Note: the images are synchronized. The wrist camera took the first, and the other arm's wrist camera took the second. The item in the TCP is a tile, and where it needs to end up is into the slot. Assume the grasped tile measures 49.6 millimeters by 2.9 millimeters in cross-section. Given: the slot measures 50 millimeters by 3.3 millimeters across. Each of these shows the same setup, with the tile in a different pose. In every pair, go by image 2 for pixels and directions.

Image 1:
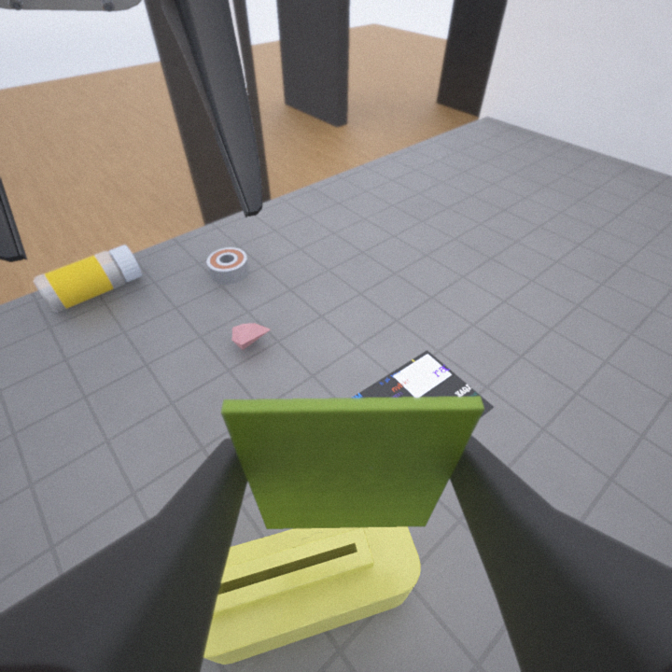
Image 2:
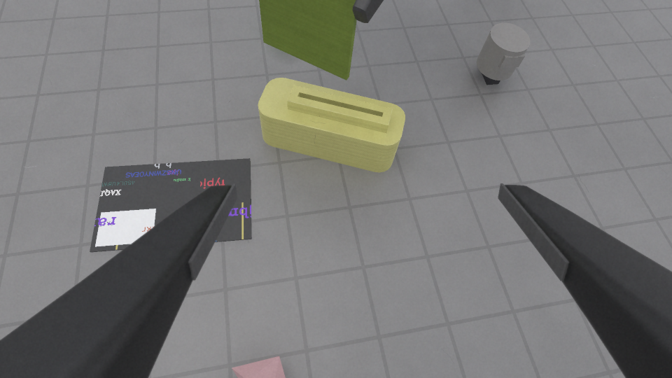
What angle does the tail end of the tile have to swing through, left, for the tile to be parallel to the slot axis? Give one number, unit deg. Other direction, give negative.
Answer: 0
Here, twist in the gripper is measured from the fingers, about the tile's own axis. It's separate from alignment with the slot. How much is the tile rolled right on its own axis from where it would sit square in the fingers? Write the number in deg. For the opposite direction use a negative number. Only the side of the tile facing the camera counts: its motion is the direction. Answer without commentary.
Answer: 0
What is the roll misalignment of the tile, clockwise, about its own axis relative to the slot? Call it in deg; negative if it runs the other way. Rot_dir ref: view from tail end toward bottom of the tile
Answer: +15
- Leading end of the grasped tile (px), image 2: (305, 59)

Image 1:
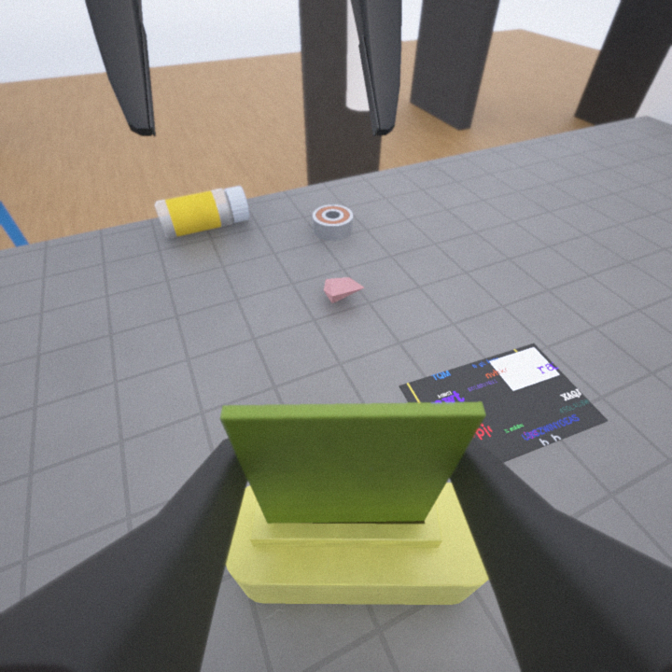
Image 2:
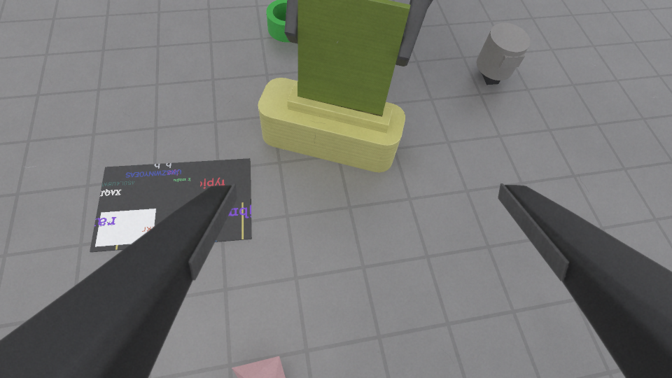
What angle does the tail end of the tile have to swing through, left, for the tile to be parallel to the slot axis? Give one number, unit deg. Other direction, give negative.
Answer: +1
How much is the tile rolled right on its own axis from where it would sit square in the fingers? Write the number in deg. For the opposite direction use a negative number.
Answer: 0
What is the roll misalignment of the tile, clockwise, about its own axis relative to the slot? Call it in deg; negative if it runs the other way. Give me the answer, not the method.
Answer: -1
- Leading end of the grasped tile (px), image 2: (340, 104)
